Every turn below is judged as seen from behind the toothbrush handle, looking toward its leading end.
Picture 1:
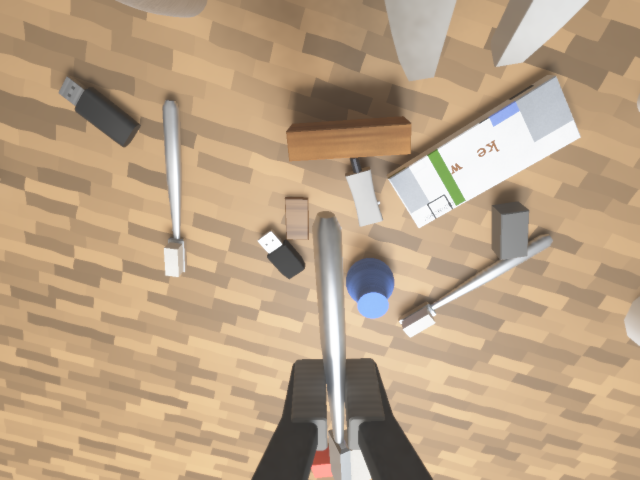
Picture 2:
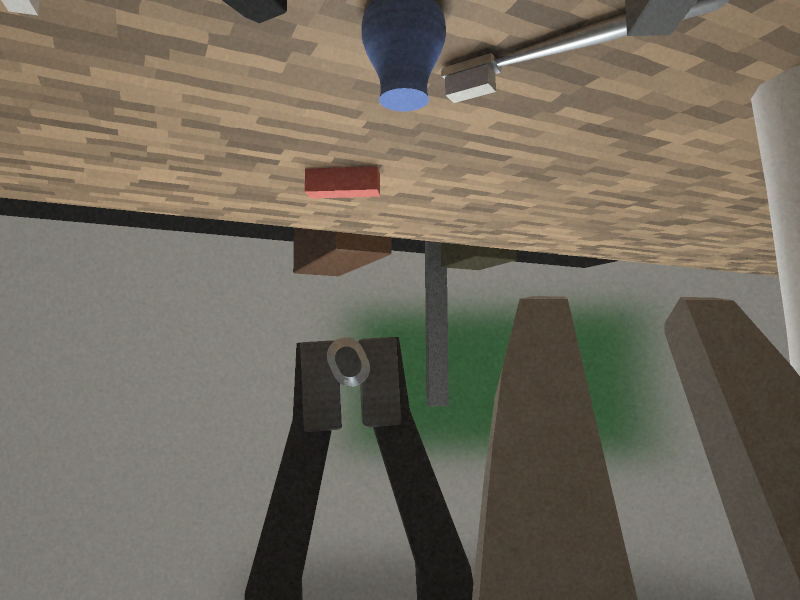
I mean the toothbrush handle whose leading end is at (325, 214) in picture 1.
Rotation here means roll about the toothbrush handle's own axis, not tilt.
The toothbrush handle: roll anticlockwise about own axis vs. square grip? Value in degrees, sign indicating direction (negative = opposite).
-22
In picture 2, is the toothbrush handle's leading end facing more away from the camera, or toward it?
Toward
